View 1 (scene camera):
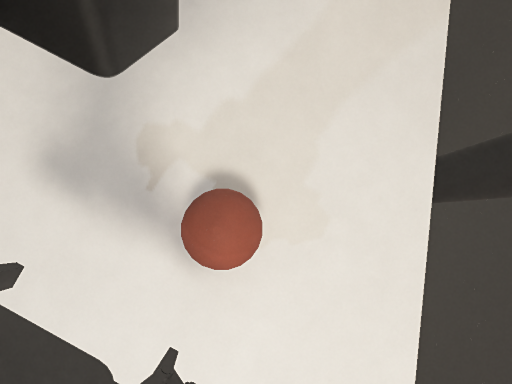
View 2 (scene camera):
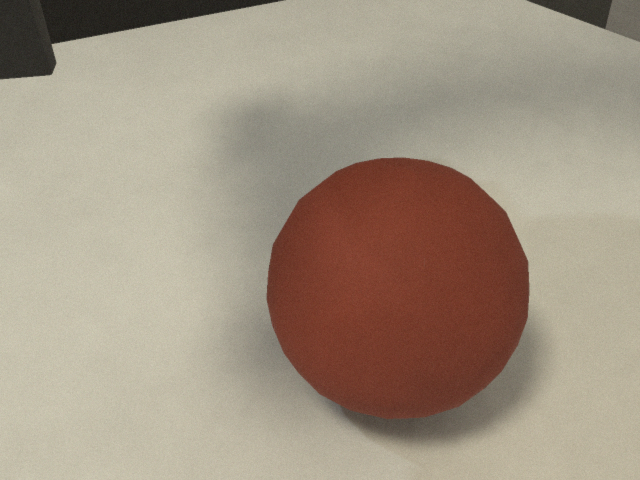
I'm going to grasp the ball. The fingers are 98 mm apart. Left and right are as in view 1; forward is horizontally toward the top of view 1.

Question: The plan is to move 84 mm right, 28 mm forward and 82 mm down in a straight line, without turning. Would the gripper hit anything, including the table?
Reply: Yes.
